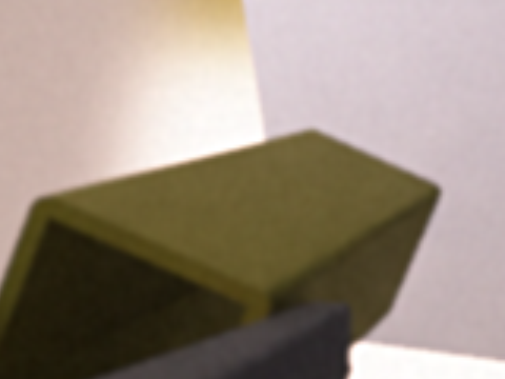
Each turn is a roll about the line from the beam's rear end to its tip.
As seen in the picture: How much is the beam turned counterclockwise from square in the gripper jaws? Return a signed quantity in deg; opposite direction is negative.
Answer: -24
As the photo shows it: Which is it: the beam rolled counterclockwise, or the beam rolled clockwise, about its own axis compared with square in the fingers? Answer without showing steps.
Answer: clockwise
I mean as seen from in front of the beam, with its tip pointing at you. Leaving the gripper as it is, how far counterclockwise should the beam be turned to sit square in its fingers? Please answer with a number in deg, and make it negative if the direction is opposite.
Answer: -24
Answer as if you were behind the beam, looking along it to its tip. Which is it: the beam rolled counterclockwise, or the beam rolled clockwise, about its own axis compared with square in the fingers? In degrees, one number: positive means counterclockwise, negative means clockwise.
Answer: -24
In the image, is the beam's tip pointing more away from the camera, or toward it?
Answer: away
